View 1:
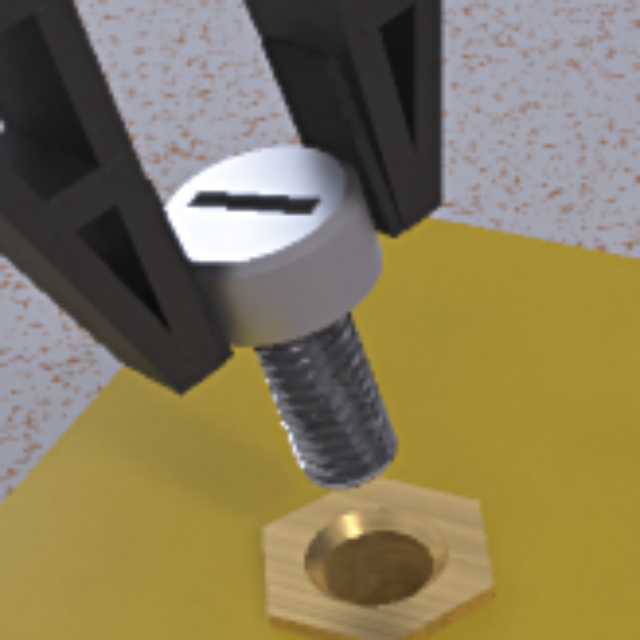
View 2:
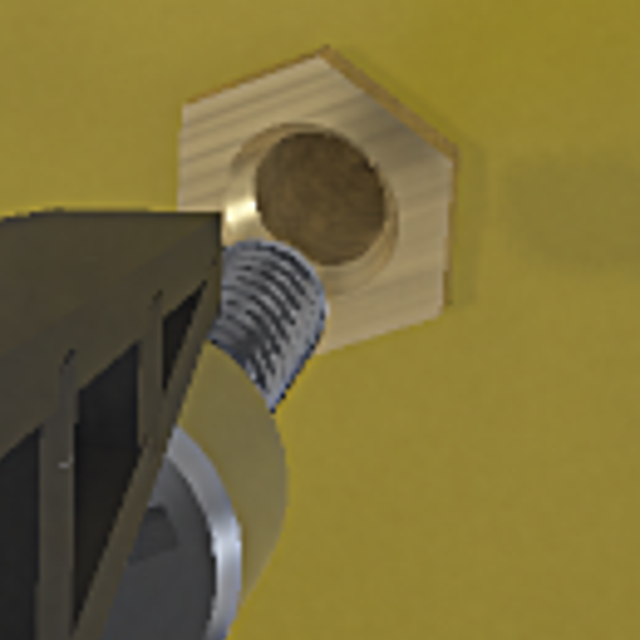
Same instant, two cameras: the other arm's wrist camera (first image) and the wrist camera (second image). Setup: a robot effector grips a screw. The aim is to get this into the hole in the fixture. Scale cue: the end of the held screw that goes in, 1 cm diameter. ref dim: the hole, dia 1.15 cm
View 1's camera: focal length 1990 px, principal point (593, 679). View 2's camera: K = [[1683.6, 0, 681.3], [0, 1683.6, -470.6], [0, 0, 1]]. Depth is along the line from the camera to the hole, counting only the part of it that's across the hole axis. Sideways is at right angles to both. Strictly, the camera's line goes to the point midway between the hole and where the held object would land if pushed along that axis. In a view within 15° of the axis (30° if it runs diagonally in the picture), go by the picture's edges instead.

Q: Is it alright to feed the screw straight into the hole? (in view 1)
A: Not yet. Tilt the screw's tail end 10° right, pivoting on its leading end. Move the screw 1.1 mm right and 1.5 mm to the near side. Then slide it straight in.
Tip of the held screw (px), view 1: (351, 458)
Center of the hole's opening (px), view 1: (376, 556)
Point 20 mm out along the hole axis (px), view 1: (354, 402)
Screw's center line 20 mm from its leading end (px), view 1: (289, 297)
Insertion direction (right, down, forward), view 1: [0.03, 0.69, 0.72]
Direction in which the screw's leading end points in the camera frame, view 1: [0.20, 0.66, 0.73]
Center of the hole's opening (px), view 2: (310, 210)
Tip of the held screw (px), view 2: (264, 302)
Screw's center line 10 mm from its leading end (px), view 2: (211, 372)
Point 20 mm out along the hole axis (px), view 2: (186, 368)
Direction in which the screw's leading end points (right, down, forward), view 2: [0.11, -0.01, 0.99]
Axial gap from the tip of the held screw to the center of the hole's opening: 12.0 mm
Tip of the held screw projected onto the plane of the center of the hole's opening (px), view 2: (332, 212)
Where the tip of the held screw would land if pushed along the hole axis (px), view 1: (364, 547)
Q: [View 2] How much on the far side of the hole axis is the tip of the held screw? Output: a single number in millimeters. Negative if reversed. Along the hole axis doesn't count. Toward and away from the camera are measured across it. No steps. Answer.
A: -1.1
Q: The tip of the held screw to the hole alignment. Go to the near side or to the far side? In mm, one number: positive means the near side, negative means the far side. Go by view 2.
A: -1.1
